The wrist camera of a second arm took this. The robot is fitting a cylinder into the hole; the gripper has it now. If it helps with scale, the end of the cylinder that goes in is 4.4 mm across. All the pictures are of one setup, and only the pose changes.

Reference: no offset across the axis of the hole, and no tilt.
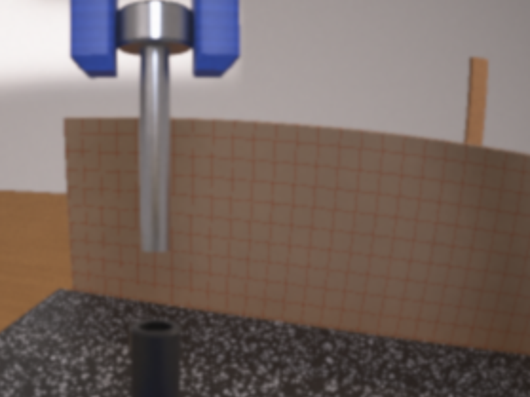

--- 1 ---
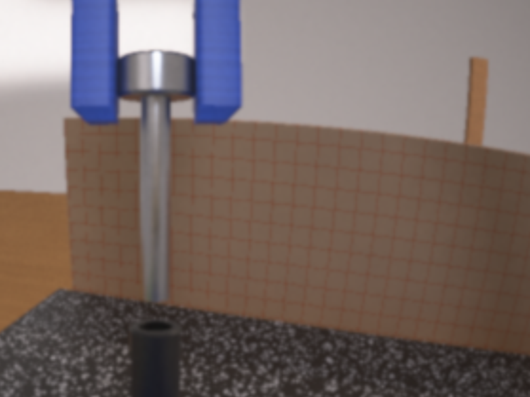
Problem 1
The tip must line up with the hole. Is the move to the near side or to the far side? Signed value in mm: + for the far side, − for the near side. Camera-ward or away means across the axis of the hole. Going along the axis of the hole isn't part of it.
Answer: 0.2

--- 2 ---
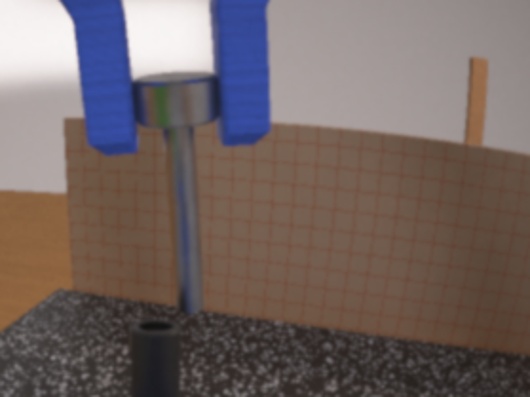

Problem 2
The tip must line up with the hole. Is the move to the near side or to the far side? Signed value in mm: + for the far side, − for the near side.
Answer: -3.6

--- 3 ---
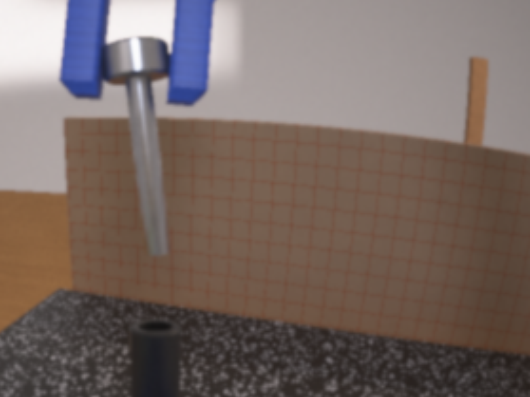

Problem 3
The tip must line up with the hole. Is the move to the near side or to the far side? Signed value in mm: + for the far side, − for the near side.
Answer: -10.6

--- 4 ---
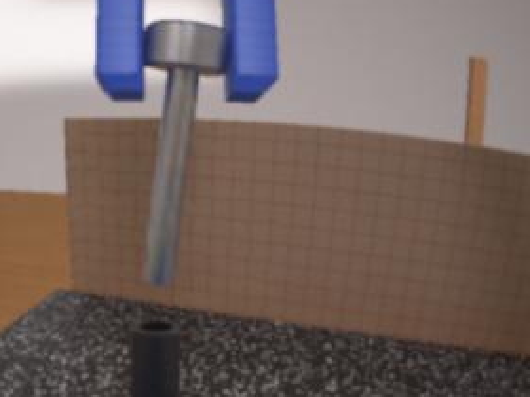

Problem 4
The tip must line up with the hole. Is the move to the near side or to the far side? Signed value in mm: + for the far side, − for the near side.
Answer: 3.0

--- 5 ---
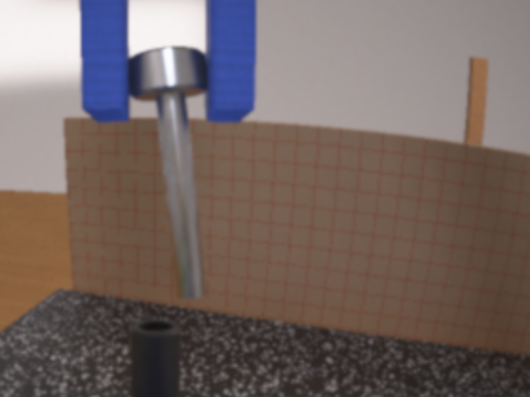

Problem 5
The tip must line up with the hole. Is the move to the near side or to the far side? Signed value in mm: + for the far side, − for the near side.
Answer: 0.5
